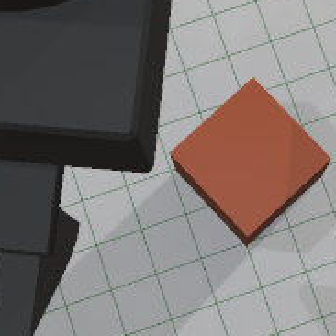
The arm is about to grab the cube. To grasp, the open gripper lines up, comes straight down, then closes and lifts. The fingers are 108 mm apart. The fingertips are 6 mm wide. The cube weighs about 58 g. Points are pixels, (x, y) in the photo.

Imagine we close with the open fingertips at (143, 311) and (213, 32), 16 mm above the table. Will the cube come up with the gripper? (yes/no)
no
